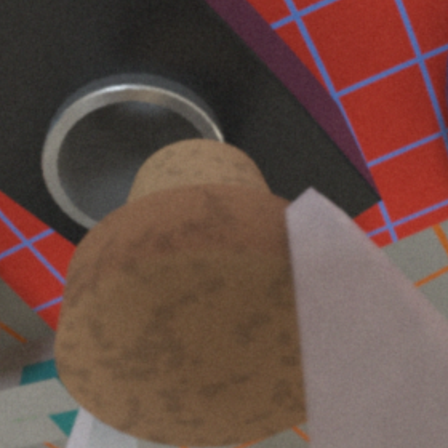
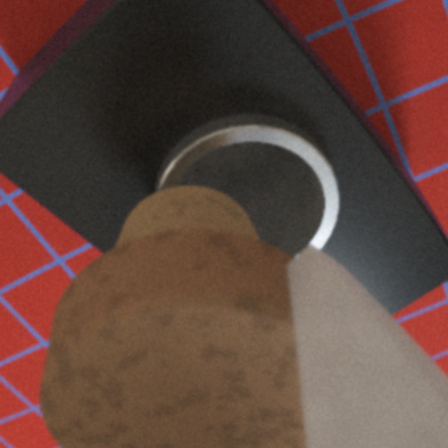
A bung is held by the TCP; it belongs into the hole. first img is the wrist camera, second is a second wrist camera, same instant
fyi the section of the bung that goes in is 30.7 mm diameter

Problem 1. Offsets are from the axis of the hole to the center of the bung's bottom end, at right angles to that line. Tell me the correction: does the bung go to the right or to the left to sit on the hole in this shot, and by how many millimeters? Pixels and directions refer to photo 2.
To the right, 12.3 millimeters
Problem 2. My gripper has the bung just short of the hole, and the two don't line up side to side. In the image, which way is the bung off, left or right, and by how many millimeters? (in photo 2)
Left, 12.3 mm
